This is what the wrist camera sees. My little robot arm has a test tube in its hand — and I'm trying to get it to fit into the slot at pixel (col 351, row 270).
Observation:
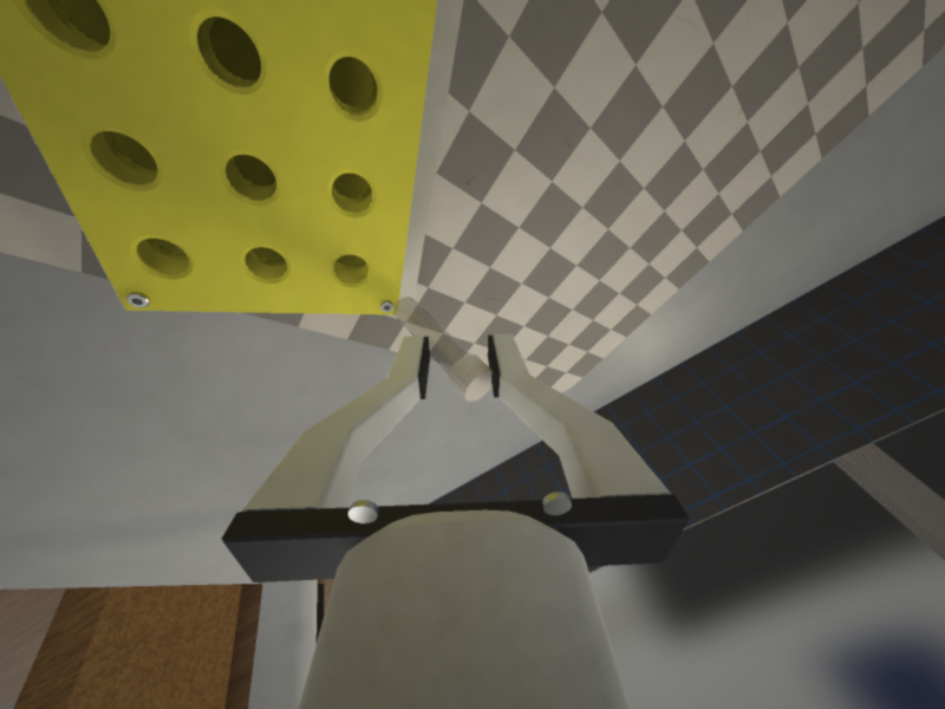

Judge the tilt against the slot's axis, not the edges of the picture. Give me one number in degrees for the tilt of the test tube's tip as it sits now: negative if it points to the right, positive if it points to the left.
+19°
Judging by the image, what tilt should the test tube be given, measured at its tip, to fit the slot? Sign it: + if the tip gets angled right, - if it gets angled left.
19°
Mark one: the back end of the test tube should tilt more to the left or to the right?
left
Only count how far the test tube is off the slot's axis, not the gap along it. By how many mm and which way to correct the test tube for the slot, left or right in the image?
19 mm left
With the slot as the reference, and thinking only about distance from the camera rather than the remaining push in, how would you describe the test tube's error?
Further from the camera than the target
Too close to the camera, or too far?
Too far.
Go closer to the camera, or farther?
Closer.
